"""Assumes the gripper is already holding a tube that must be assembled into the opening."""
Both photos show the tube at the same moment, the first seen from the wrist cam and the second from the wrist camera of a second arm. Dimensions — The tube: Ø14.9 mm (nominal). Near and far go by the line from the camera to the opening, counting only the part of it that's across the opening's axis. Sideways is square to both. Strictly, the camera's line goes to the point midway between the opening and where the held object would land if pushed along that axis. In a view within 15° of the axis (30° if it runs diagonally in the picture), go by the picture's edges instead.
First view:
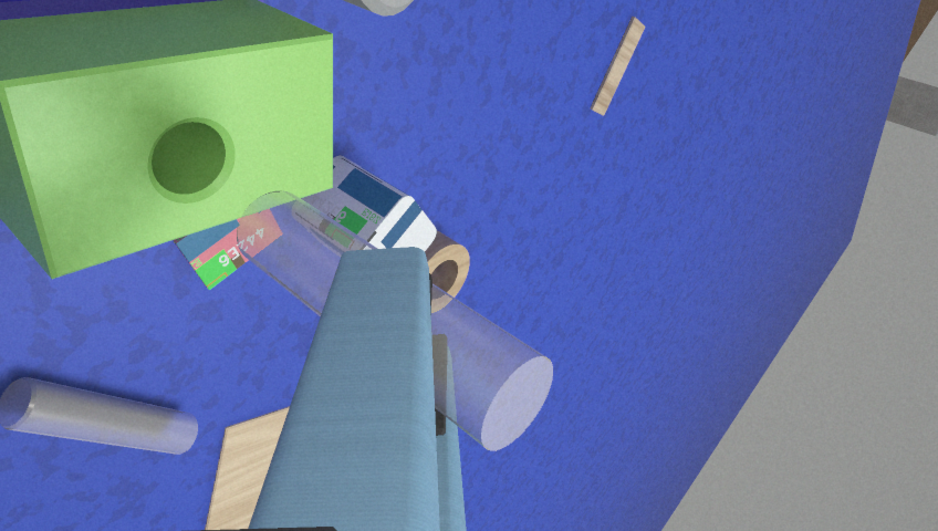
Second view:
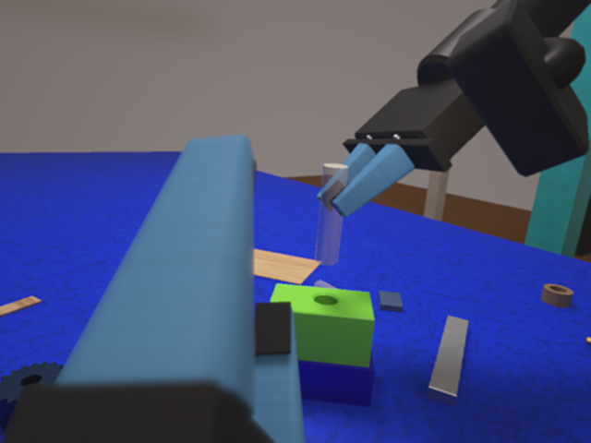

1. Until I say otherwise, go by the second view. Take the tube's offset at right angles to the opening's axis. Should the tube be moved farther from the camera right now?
No
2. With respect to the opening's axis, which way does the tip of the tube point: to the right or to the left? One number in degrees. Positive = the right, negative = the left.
-1
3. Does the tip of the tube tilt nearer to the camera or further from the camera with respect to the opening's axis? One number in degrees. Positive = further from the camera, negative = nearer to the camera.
3
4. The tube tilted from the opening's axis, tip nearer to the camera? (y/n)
no
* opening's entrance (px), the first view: (193, 161)
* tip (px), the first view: (270, 225)
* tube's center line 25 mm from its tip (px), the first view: (350, 283)
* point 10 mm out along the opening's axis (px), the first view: (219, 180)
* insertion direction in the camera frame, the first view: [-0.72, -0.46, 0.52]
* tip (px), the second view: (326, 261)
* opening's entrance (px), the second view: (325, 298)
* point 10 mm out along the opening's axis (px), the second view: (327, 284)
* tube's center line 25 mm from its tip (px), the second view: (329, 224)
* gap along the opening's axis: 24.5 mm
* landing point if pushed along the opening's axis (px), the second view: (323, 295)
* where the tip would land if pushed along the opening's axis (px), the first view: (203, 176)
